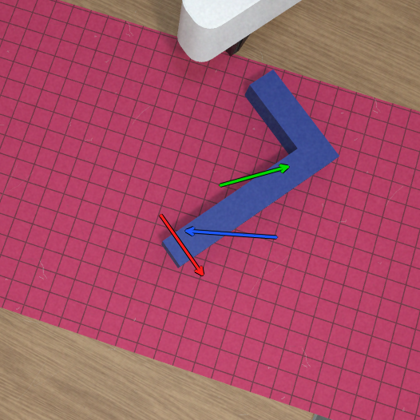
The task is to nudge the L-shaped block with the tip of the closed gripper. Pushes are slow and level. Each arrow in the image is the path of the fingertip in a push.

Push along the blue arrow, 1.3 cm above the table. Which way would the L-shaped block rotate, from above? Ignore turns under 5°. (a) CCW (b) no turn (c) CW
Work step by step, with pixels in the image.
The push goes from (276, 237) to (186, 230).
In the image, it goes mostly left.
The center of mass is at (259, 174).
The push's line passes below the center of mass.
Pushing left, below the center of mass, turns it clockwise.
Answer: c
